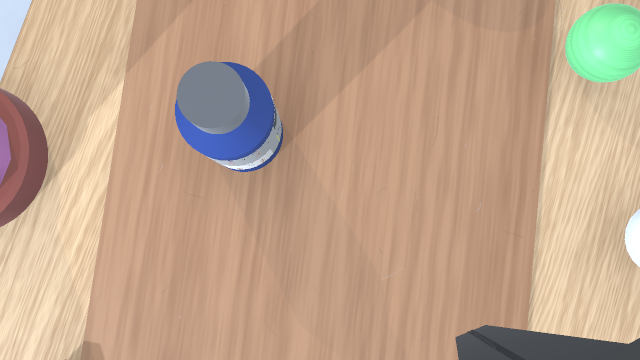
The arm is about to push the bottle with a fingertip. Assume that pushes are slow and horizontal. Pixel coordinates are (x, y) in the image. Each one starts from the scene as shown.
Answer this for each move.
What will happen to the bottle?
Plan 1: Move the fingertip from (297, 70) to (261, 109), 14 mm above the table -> It slides along, and stays upright.
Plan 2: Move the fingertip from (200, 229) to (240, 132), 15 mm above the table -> It slides along, and stays upright.
